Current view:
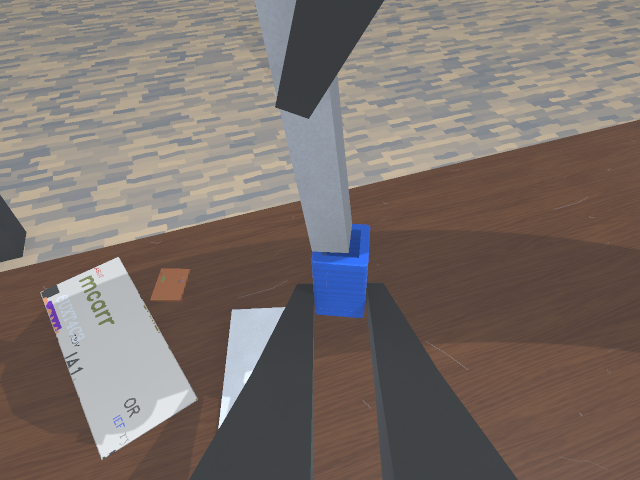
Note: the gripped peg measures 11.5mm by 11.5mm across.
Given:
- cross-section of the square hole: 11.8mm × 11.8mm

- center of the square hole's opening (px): [341, 242]
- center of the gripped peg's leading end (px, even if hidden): [332, 238]
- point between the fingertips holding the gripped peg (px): [300, 77]
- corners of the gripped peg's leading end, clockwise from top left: [318, 224], [350, 225], [347, 252], [313, 251]
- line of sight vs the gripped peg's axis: 37 degrees
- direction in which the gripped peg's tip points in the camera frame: [0.11, 0.59, 0.80]
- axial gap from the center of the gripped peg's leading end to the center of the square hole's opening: 1.4 mm
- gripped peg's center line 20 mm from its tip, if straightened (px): [331, 191]
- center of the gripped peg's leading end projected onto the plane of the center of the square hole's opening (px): [332, 241]
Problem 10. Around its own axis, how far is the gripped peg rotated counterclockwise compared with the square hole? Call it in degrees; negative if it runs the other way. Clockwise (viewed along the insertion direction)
-1
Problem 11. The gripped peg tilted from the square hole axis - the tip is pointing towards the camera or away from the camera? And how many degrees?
4 degrees away
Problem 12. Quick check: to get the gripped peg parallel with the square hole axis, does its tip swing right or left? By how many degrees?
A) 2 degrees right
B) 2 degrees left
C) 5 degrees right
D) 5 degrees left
D
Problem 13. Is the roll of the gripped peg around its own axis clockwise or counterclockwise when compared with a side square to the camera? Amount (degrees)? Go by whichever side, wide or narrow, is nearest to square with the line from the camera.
14 degrees clockwise
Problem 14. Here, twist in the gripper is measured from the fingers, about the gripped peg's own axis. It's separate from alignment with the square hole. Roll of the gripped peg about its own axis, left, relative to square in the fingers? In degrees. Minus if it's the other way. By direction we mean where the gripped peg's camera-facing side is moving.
-1
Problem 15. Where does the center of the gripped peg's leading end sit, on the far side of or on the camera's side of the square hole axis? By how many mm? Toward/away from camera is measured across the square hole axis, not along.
0.5 mm to the far side
